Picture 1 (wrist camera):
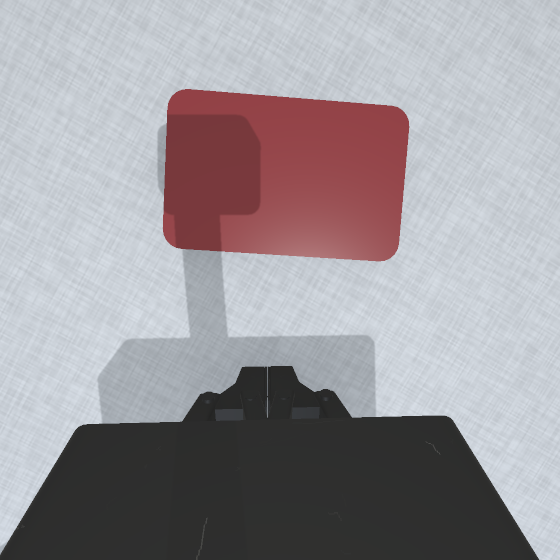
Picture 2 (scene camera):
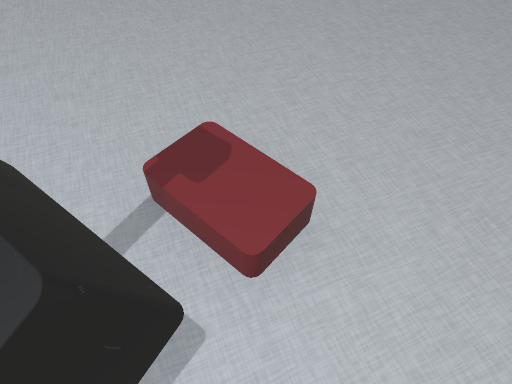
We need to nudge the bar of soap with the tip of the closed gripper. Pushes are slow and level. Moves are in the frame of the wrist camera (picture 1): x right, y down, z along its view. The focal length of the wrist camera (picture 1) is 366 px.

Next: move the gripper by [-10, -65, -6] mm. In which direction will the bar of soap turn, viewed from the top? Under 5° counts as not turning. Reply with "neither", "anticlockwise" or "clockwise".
clockwise
